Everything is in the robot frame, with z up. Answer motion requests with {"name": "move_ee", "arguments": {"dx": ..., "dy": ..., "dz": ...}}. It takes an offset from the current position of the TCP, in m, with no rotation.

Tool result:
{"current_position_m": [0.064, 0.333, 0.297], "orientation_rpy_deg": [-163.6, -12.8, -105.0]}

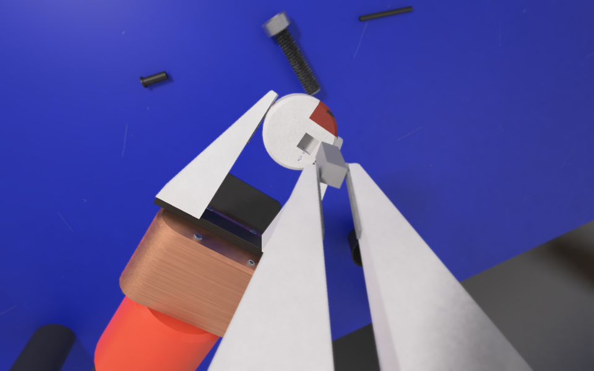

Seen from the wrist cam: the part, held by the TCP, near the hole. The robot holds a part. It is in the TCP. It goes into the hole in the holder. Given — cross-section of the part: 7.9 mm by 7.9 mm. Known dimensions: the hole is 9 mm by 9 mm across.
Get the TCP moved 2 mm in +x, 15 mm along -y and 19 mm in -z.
{"name": "move_ee", "arguments": {"dx": 0.002, "dy": -0.015, "dz": -0.019}}
